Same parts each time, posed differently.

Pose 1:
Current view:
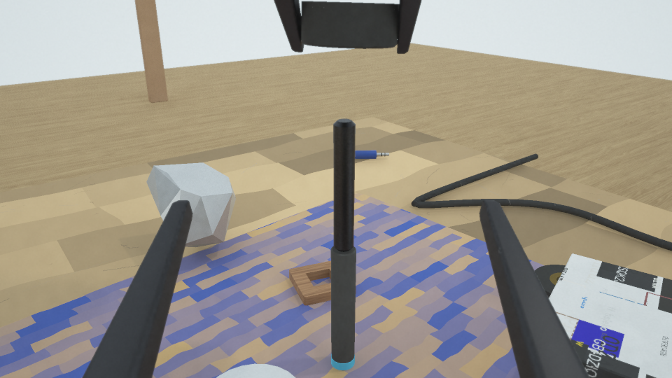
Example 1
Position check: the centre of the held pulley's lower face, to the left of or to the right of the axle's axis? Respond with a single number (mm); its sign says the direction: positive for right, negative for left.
1.6
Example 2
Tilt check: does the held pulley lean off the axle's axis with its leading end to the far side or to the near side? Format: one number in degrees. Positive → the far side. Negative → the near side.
-3
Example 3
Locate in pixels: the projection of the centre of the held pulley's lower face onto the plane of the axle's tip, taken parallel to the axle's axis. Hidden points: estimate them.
(348, 119)

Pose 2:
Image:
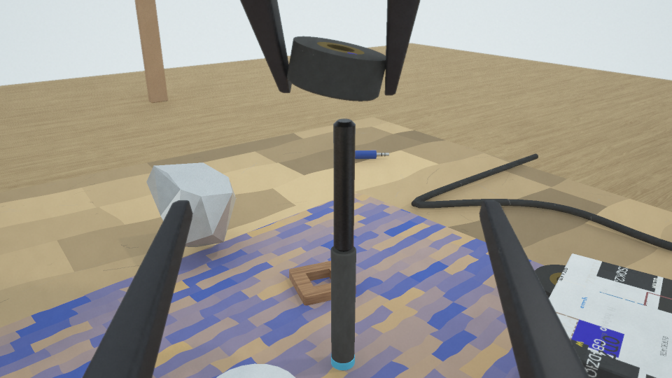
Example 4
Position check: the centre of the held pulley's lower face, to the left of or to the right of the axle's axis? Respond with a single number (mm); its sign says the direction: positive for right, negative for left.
-4.8
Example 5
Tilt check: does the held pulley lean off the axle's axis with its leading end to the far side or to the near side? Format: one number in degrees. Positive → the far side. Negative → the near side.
1
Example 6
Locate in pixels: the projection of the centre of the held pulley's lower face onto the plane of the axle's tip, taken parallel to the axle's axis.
(333, 120)

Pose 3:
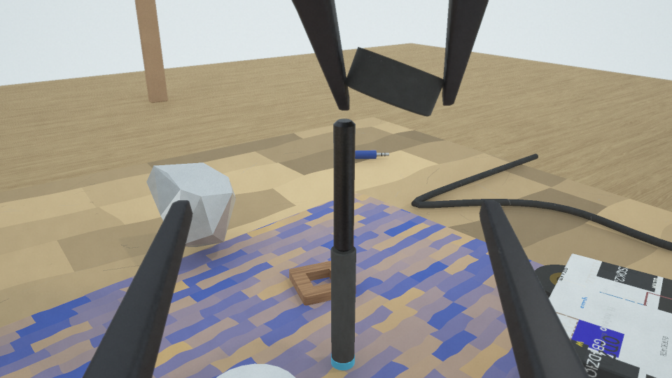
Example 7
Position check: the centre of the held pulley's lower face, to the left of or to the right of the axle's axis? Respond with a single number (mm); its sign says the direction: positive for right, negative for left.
17.5
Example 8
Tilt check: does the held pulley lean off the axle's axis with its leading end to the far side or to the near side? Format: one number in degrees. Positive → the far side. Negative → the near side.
-9
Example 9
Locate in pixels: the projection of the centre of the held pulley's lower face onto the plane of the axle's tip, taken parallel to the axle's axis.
(386, 118)

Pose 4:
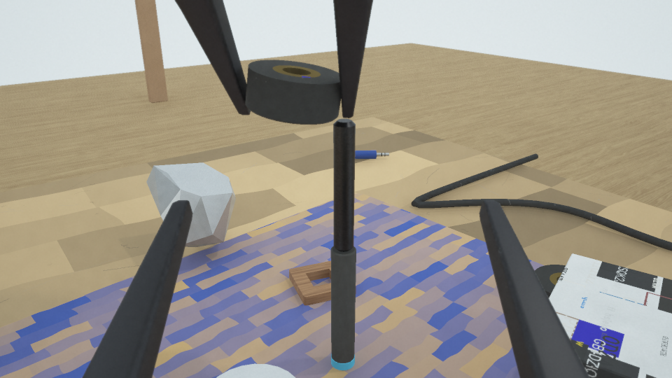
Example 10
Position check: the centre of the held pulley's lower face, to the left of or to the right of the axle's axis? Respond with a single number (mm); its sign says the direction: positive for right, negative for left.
-21.4
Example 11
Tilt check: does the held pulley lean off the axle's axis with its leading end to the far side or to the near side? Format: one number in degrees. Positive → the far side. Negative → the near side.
2
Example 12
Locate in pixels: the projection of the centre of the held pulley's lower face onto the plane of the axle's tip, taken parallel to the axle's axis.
(292, 122)

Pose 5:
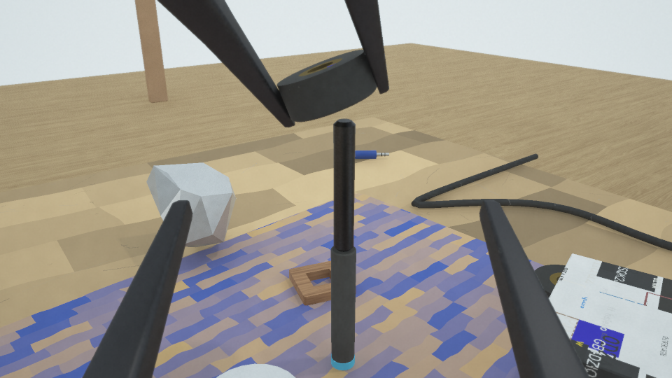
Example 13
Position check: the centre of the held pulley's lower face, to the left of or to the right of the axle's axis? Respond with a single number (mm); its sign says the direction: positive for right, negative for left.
-4.3
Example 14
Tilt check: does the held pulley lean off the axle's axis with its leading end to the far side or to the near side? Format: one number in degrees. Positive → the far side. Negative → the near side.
-2
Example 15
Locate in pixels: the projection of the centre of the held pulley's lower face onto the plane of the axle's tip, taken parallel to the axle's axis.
(334, 119)

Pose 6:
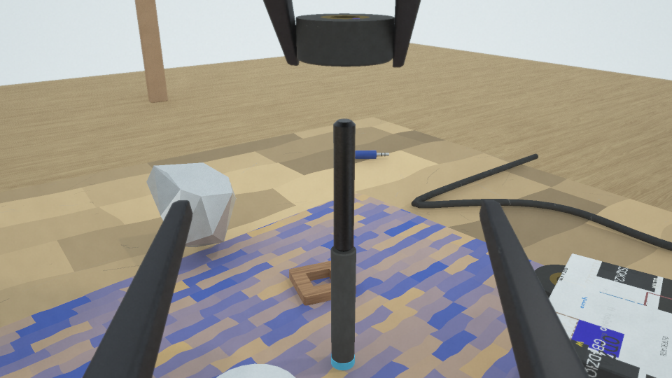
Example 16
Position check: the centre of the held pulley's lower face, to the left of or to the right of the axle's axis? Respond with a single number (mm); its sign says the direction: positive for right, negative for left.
0.0
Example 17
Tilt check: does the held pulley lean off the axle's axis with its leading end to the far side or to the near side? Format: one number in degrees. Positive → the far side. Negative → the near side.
0
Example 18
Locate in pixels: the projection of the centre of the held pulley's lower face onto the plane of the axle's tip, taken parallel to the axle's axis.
(344, 120)

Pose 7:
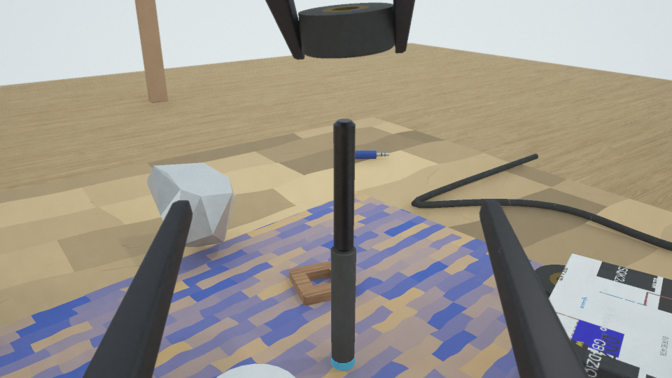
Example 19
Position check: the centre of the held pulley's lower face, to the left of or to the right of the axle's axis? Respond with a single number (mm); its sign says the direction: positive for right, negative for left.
1.5
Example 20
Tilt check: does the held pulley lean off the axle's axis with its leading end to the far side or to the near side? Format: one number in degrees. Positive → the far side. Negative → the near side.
2
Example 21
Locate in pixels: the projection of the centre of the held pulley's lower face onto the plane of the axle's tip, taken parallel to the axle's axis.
(347, 115)
